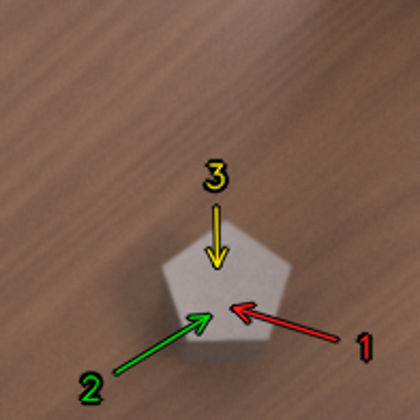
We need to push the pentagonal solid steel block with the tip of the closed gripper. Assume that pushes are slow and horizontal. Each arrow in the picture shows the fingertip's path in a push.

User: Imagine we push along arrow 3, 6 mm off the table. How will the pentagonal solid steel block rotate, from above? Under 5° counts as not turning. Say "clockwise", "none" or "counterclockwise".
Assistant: none
